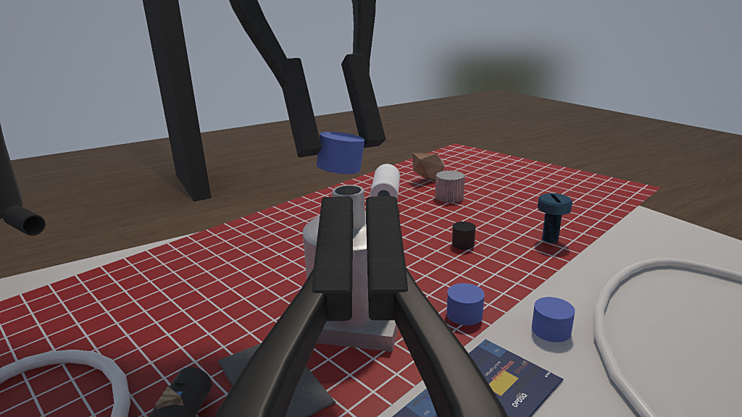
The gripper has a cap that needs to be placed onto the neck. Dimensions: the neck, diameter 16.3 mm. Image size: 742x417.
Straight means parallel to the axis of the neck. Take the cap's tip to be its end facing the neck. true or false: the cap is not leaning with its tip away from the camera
true
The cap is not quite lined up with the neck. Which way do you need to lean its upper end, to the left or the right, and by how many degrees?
To the left, 10°
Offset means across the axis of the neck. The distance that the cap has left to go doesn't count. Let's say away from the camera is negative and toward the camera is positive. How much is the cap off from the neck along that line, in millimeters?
+20.0 mm
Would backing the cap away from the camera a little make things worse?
No
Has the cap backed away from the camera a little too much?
No
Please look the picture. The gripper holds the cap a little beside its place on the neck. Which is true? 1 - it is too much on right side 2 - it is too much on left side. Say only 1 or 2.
2
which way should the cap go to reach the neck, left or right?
right
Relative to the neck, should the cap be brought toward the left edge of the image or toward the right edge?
It should be brought toward the right edge.
